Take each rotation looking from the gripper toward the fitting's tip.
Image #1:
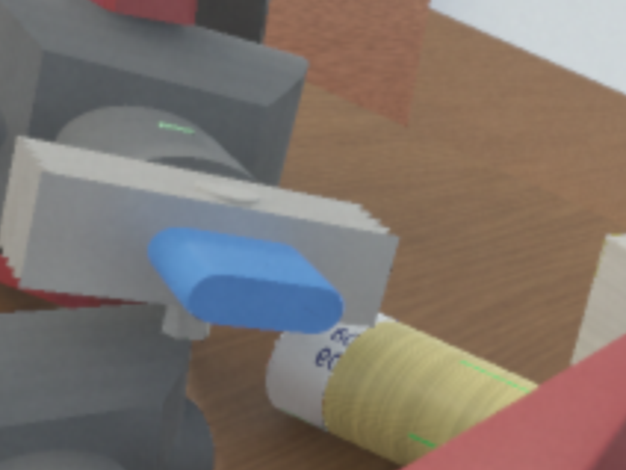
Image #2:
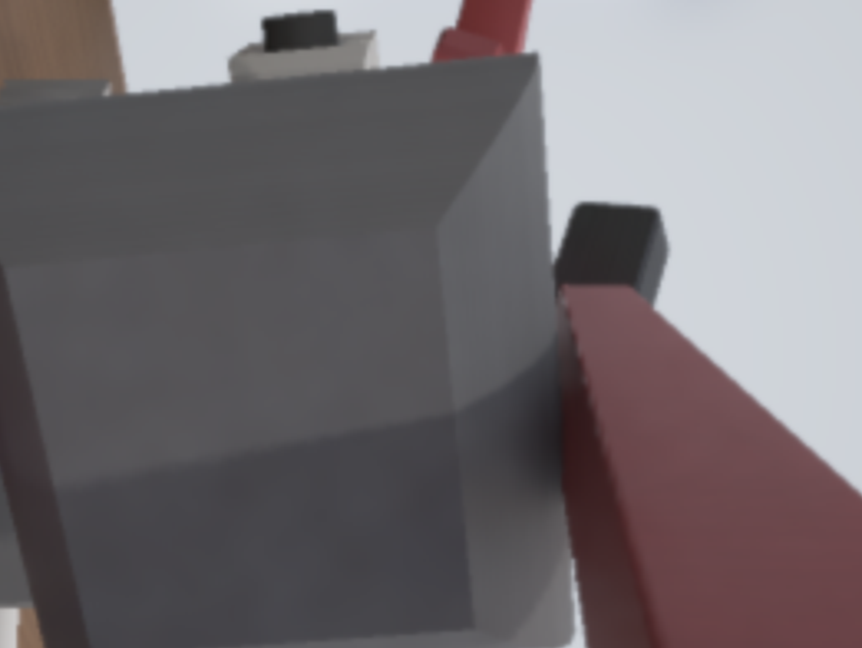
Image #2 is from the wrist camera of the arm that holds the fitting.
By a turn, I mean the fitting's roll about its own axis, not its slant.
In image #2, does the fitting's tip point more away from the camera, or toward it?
Away
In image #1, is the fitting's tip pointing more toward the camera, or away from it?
Toward
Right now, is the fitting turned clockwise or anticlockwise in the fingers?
Anticlockwise
